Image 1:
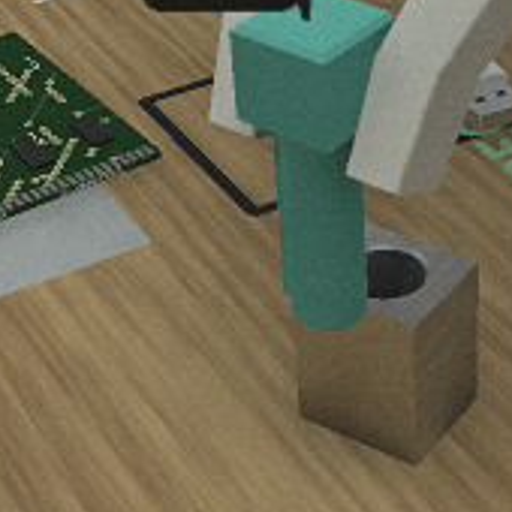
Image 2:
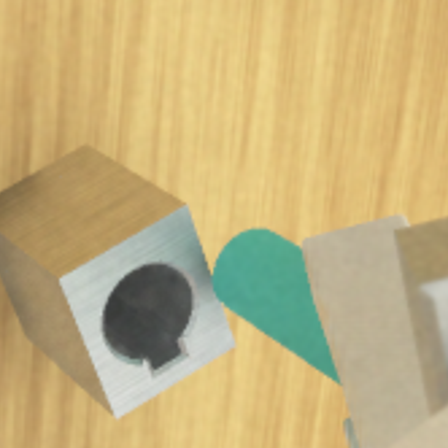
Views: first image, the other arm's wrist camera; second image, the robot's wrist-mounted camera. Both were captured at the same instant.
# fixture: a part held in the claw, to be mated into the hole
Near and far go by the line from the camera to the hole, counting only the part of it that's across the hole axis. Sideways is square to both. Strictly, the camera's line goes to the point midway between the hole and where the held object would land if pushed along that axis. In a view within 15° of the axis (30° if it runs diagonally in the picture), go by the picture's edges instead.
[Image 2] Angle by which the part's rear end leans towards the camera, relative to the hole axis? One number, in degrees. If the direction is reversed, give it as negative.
0

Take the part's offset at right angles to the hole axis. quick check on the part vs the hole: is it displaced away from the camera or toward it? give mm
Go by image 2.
away from the camera, 7.8 mm

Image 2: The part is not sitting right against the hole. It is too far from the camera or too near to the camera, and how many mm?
Too far from the camera, by 7.8 mm.

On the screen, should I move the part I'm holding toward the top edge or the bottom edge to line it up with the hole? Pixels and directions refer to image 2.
bottom

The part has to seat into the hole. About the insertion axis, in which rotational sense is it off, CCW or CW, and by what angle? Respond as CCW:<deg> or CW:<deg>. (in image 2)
CW:3

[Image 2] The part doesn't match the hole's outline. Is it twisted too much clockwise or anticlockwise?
clockwise
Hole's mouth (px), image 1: [384, 271]
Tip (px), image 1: [329, 310]
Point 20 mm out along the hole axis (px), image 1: [381, 167]
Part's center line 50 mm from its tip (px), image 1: [314, 23]
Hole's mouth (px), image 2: [151, 313]
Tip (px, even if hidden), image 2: [247, 268]
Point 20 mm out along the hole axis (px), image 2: [232, 374]
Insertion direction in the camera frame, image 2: [-0.43, -0.36, 0.83]
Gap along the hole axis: 1.4 mm
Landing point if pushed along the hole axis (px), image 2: [241, 264]
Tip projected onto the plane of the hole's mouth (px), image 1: [330, 317]
